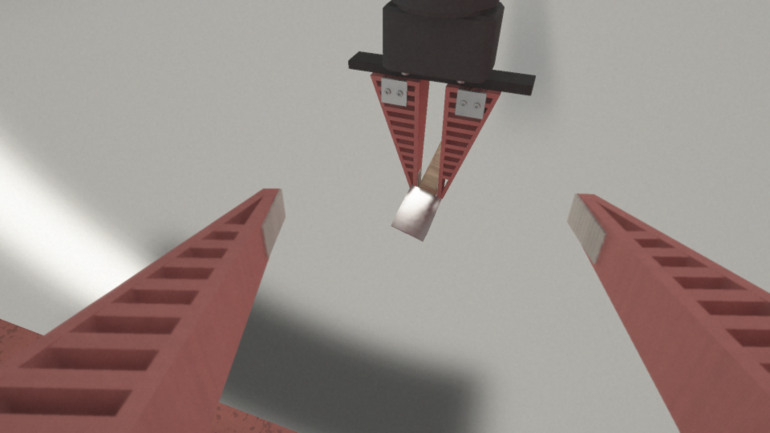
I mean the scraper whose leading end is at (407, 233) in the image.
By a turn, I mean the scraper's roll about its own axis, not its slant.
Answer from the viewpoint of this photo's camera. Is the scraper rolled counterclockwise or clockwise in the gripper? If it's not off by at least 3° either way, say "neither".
Clockwise
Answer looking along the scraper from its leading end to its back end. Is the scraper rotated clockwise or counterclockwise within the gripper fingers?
Clockwise
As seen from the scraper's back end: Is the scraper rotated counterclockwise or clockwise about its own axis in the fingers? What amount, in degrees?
Counterclockwise, 17°
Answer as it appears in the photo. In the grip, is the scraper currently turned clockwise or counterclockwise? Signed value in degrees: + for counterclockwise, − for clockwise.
-17
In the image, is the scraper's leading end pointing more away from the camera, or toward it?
Toward
